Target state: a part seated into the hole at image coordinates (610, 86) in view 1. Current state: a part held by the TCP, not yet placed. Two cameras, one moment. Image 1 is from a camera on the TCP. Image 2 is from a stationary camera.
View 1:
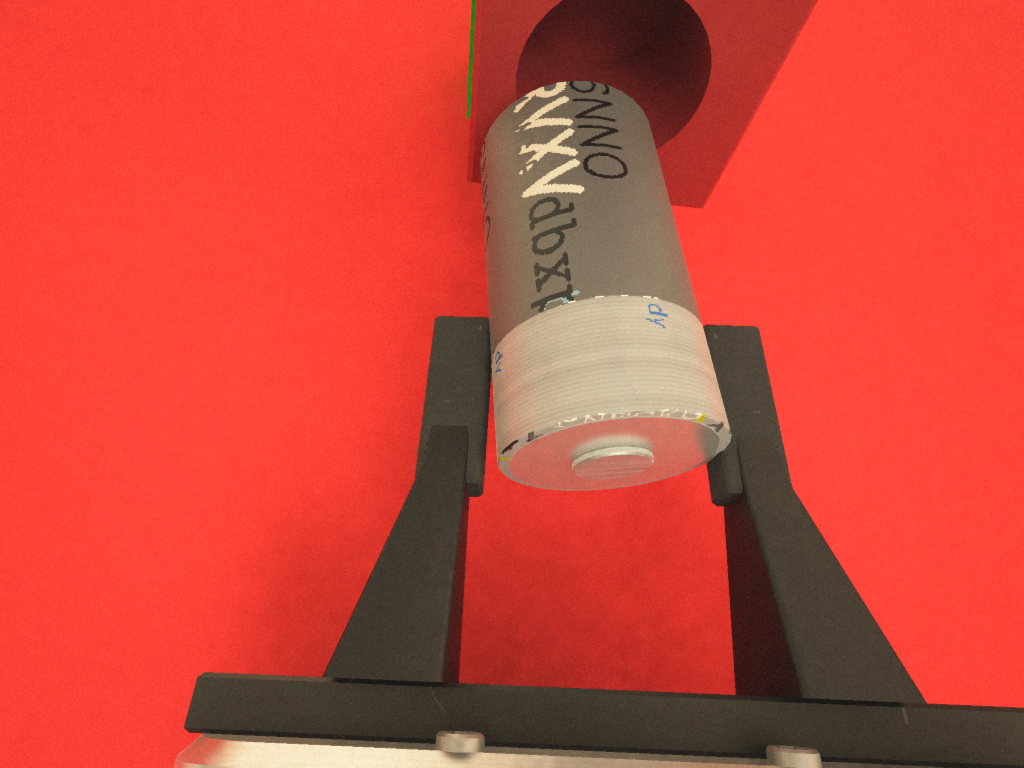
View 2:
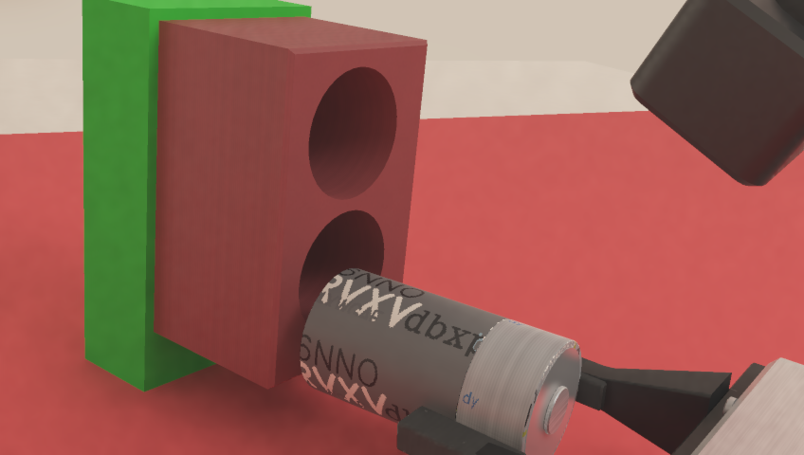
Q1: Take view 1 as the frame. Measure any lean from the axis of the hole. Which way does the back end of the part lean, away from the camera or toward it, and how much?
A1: Away from the camera, 2.3 degrees.
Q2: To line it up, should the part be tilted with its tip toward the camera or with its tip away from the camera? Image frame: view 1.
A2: Tilt it 2.3° with its tip away from the camera.
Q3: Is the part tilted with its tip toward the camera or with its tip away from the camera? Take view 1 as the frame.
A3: It's tilted 2.3° with its tip toward the camera.
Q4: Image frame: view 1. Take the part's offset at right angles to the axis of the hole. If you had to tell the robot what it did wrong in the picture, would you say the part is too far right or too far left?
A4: I'd say it's too far left.
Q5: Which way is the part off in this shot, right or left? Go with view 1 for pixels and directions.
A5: It's off to the left.
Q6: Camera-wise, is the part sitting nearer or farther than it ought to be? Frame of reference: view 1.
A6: farther
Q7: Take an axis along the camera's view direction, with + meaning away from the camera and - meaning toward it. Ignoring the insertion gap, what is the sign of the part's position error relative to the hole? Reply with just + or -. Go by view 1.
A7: +
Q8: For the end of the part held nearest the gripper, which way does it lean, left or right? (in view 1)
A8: right
